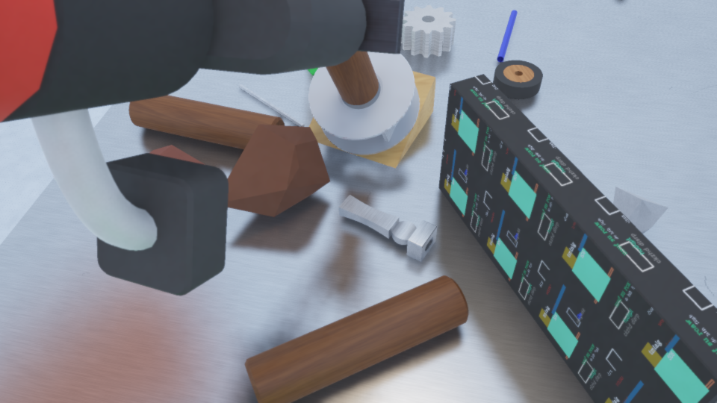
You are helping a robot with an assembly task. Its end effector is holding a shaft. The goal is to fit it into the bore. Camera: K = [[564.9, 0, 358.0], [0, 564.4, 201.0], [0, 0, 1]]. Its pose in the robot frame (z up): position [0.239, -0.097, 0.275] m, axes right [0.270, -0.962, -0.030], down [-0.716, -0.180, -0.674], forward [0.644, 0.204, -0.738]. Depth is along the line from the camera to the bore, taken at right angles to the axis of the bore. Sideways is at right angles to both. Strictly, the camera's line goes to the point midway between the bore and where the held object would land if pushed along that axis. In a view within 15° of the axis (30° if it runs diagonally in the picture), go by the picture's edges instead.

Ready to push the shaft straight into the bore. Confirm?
Yes. It's lined up and straight, so guide it straight in.
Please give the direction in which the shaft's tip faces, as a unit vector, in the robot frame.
[0.43, -0.09, -0.90]
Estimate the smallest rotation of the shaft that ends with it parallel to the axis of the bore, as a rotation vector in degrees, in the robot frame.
[0, 0, 0]
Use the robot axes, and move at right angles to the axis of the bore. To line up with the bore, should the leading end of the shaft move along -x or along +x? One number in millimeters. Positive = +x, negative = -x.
0.0
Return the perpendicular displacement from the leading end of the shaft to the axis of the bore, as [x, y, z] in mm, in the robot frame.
[0.0, 0.0, 0.0]
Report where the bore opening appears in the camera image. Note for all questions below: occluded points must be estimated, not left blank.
[360, 90]
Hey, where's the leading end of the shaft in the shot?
[359, 88]
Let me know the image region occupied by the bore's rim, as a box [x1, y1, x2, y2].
[340, 72, 380, 108]
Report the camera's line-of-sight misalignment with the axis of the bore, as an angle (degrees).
33
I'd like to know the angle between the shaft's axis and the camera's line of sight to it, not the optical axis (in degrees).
33
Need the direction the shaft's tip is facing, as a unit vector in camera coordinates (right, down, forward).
[0.22, 0.32, 0.92]
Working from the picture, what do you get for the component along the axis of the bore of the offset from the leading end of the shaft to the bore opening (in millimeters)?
2.2
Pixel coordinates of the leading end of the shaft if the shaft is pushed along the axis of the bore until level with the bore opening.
[360, 90]
